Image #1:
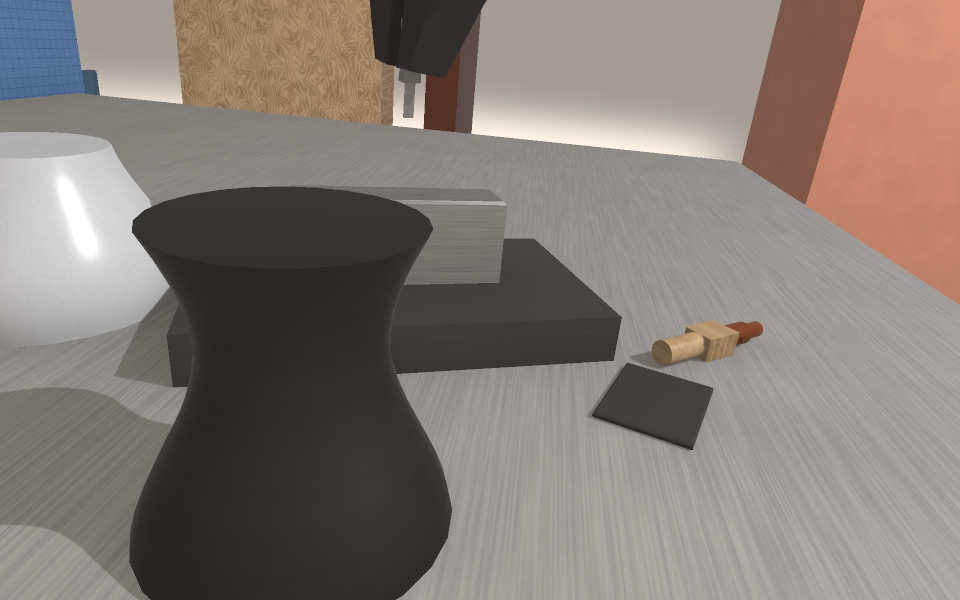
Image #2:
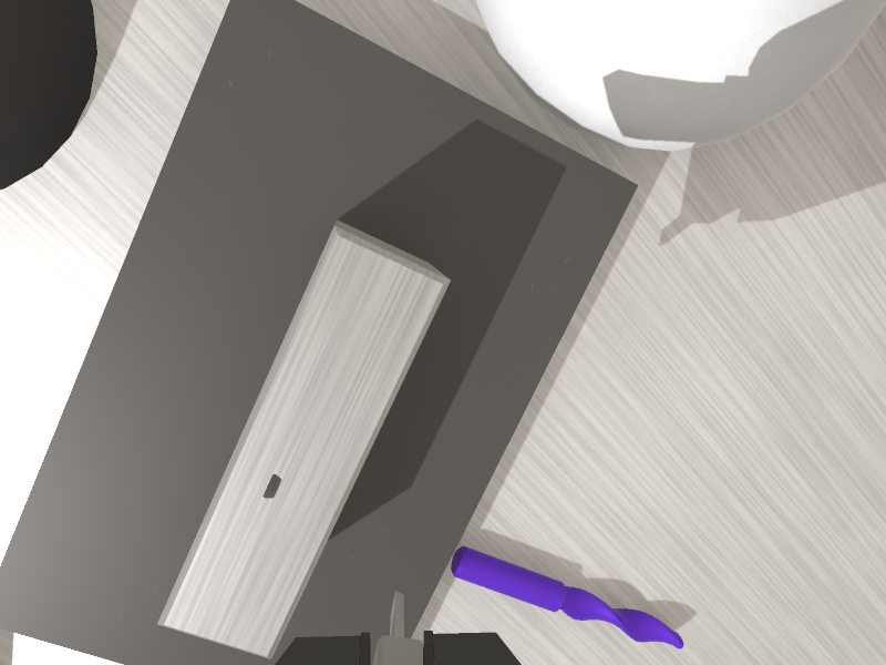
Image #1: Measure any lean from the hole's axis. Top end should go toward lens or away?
away
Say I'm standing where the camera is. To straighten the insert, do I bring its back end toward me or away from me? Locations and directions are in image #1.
Away
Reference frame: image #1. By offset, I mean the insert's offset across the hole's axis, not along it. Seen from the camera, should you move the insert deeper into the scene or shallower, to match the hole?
Shallower
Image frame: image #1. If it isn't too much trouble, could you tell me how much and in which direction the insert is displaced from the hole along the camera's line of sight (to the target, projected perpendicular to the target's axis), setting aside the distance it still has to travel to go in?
19.6 mm away from the camera
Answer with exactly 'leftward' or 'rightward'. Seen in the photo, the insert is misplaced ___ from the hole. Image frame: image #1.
leftward
